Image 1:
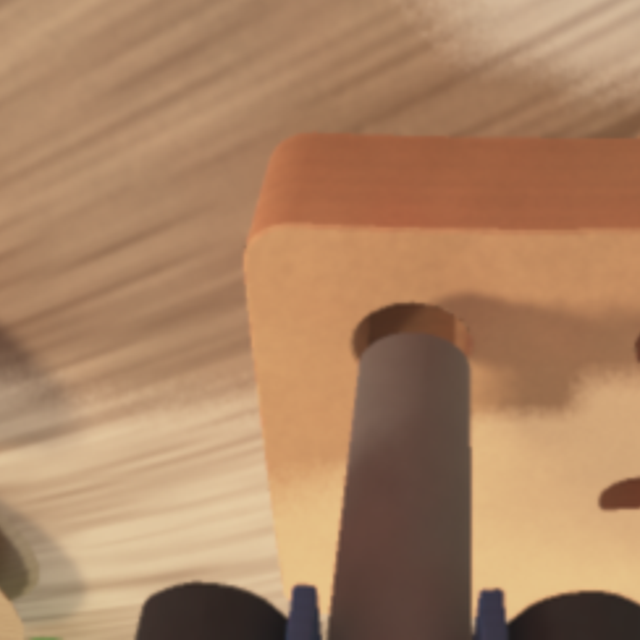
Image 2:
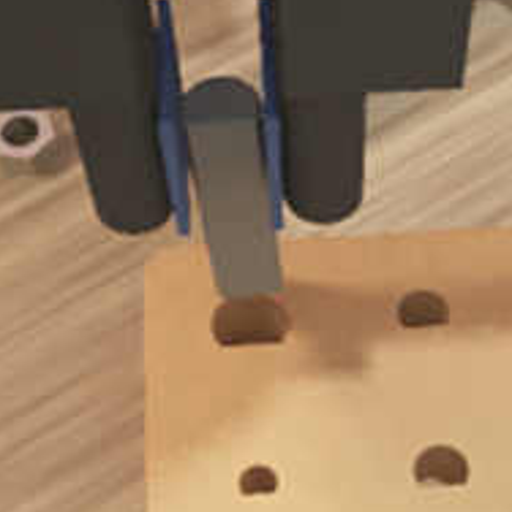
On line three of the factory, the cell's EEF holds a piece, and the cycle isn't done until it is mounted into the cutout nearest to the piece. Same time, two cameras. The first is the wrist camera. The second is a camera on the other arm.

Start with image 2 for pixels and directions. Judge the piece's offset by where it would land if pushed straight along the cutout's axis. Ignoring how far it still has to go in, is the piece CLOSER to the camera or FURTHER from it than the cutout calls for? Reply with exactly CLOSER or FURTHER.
FURTHER

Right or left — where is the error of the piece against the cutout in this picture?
Right

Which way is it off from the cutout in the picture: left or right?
Right

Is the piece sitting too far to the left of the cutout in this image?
No
